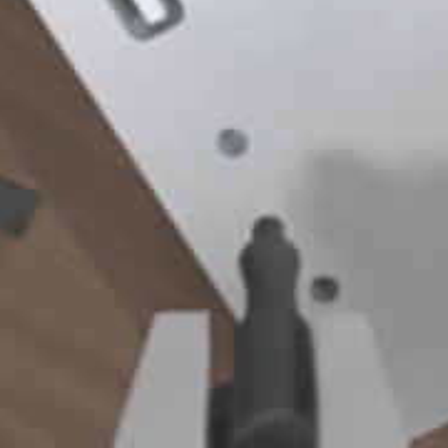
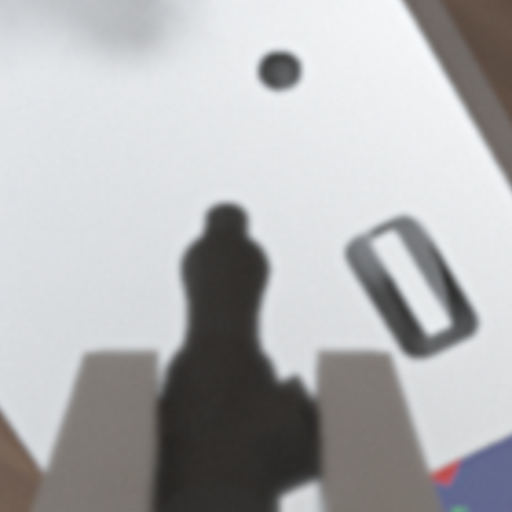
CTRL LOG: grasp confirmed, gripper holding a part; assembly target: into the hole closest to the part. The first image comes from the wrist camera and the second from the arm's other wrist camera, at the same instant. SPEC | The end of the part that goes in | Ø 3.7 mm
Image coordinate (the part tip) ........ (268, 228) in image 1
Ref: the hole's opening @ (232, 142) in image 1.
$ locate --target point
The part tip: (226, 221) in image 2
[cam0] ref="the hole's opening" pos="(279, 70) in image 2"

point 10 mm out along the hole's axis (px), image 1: (230, 183)
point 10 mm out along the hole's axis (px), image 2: (282, 128)
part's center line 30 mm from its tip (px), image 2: (216, 493)
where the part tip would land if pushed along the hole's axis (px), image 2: (228, 83)
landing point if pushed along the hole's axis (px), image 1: (267, 134)

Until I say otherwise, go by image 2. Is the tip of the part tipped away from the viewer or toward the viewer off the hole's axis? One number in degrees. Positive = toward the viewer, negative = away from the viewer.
0

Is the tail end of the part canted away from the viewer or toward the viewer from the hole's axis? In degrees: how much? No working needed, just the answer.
0°

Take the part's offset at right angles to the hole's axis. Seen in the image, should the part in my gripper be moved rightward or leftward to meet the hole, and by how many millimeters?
Rightward, 4.5 mm

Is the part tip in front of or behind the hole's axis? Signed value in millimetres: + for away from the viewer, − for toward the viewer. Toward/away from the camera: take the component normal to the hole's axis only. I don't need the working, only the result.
1.1

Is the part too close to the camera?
No.

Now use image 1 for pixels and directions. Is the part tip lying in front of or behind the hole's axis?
in front

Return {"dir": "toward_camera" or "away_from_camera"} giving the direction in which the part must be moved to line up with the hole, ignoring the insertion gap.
{"dir": "away_from_camera"}

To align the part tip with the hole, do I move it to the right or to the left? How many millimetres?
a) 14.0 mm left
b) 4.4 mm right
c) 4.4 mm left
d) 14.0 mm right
c

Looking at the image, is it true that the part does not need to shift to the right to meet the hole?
Yes
